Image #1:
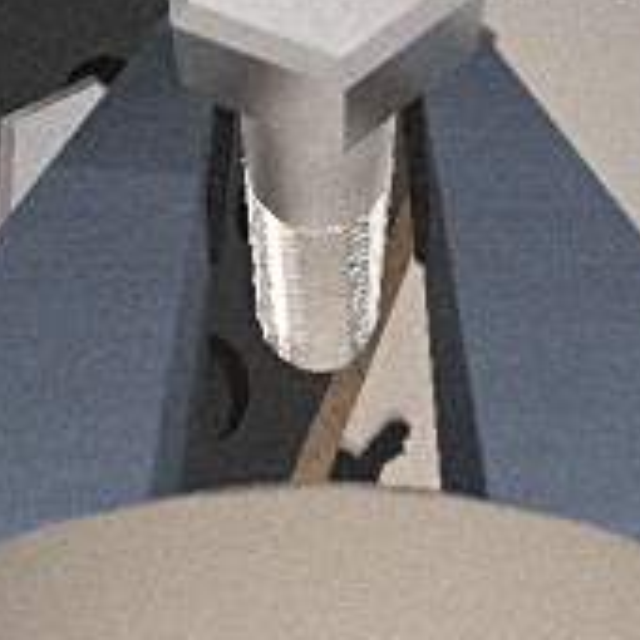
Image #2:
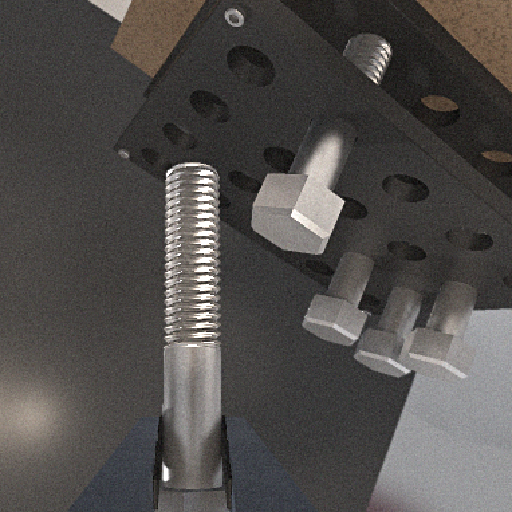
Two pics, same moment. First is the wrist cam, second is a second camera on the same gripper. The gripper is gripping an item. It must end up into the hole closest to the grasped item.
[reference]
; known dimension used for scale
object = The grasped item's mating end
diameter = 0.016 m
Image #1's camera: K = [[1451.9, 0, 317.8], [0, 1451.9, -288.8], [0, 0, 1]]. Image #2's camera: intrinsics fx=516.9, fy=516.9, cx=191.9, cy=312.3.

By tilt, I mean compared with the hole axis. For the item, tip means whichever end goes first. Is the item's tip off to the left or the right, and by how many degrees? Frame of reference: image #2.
The left, 25°
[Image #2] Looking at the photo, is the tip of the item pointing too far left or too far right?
It's pointing too far left.
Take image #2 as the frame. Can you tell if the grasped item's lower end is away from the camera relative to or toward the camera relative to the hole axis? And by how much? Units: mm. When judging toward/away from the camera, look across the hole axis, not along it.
1.0 mm away
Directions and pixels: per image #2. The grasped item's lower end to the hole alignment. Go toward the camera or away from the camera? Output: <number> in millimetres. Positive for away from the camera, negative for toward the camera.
-1.0
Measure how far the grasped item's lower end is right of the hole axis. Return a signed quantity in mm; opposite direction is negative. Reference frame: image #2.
-1.0
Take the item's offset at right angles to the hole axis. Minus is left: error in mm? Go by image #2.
-1.0 mm
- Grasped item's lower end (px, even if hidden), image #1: [318, 312]
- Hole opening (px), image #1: [200, 386]
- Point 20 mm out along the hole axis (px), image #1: [251, 354]
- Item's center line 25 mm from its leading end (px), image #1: [318, 246]
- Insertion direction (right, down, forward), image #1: [-0.42, 0.56, 0.71]
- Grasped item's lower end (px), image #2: [192, 174]
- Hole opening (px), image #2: [250, 67]
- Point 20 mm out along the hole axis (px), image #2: [224, 119]
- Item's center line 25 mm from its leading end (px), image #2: [192, 255]
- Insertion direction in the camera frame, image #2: [0.42, -0.88, 0.21]
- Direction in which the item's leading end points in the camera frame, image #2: [0.00, -0.98, 0.21]
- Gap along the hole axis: 39.9 mm
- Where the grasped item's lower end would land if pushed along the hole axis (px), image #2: [246, 67]
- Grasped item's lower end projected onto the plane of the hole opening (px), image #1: [208, 382]
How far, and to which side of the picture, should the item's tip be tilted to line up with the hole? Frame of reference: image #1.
25° to the left
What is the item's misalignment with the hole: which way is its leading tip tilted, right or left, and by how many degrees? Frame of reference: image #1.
Right, 25 degrees
